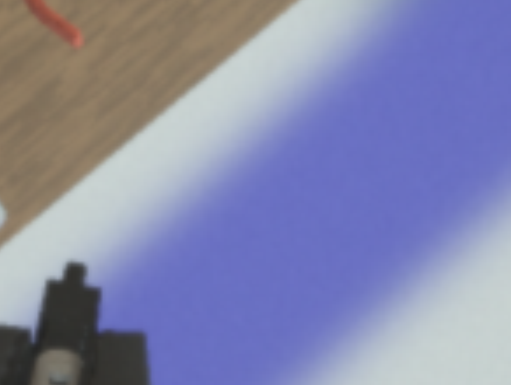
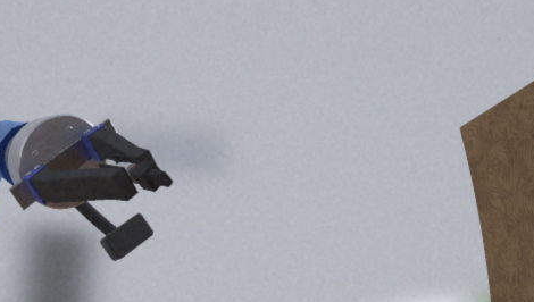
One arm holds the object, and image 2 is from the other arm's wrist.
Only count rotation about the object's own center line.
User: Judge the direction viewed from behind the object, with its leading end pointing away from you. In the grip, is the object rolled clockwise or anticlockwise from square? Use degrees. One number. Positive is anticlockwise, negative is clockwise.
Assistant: -10
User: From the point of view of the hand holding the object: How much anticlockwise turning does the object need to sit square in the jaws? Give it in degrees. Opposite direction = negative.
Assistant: 10
